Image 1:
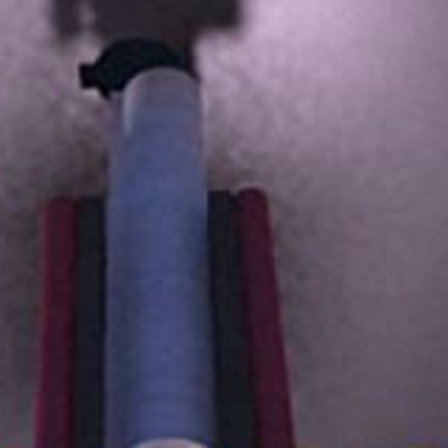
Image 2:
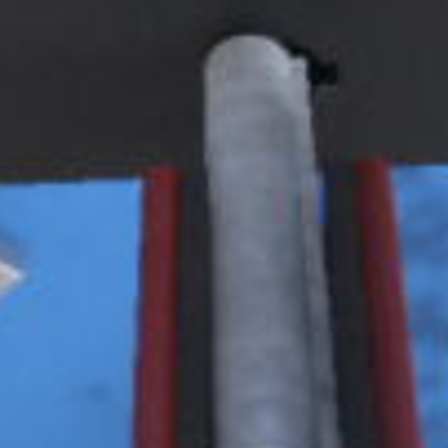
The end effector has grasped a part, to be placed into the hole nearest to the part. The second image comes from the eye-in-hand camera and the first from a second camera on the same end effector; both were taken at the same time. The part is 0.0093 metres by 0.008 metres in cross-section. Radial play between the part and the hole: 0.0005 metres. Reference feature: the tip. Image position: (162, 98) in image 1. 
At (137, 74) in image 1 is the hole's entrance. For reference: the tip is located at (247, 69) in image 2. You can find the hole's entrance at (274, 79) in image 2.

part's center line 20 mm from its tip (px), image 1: (165, 238)
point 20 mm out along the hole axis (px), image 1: (139, 211)
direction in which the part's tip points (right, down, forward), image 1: [0.05, -0.74, 0.67]
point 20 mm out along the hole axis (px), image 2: (283, 233)
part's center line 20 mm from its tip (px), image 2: (256, 225)
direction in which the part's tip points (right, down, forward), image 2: [0.02, -0.74, 0.68]
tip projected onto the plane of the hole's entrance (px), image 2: (247, 61)
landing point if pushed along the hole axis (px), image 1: (162, 91)
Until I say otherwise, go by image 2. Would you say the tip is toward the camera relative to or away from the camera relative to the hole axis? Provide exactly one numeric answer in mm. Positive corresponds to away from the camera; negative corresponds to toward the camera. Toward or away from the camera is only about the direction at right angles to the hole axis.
-2.4
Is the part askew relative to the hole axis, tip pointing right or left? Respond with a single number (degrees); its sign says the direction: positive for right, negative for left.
-1
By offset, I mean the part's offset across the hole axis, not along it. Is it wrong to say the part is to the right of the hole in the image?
Yes
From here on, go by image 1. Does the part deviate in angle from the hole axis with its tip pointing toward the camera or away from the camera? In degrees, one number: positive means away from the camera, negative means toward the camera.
0
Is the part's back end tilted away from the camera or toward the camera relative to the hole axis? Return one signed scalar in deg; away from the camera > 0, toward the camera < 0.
0
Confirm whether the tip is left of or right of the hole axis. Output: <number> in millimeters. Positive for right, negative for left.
+2.5
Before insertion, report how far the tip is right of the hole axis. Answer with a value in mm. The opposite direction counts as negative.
+2.5
